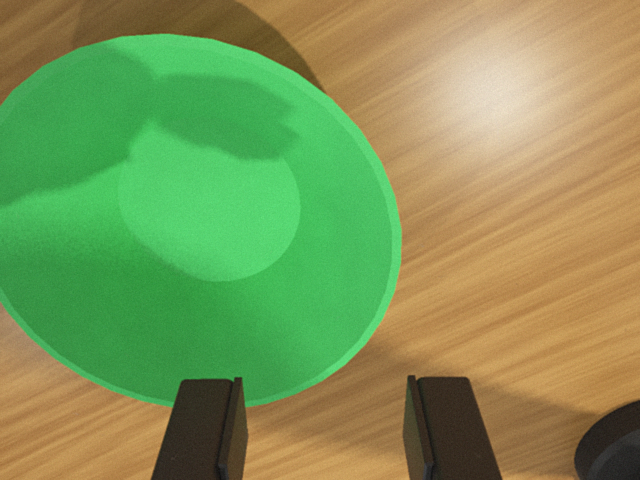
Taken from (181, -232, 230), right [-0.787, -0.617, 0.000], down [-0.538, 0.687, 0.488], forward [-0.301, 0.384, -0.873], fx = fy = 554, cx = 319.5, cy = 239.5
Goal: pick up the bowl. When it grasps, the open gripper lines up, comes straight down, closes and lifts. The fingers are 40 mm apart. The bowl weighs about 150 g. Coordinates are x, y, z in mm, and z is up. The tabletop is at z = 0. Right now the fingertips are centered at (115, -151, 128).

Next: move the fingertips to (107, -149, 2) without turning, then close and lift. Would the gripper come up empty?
Yes

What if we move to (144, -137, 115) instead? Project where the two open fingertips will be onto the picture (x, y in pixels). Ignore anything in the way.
(133, 351) and (282, 349)

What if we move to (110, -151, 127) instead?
(261, 411) and (417, 409)

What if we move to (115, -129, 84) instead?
(224, 344) and (343, 343)

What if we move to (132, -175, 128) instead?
(245, 312) and (422, 310)

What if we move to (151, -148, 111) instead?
(133, 301) and (285, 299)

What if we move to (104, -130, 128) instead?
(235, 467) and (382, 466)
